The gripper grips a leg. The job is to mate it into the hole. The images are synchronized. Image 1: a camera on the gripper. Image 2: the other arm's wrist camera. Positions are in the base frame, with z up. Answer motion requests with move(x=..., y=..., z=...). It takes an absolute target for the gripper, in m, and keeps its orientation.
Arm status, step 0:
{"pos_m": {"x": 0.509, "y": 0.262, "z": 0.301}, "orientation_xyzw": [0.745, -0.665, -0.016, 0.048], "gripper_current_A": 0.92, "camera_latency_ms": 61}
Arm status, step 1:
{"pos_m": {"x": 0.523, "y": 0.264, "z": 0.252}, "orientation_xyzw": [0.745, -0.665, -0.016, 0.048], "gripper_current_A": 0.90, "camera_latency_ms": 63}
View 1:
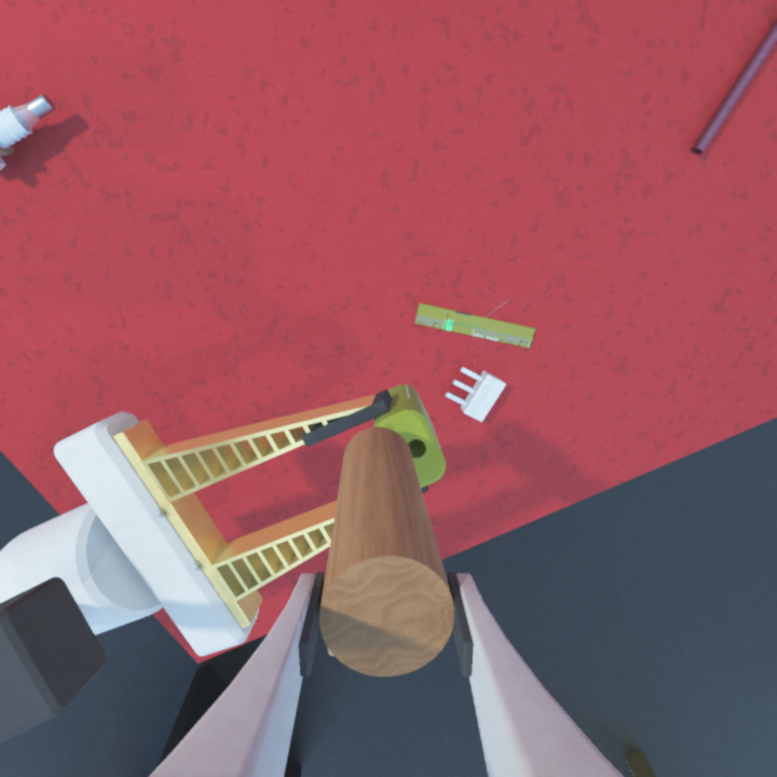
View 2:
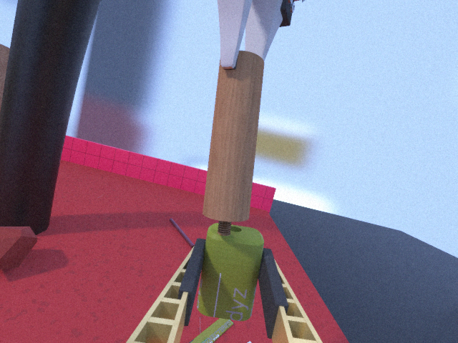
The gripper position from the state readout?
{"x": 0.523, "y": 0.264, "z": 0.252}
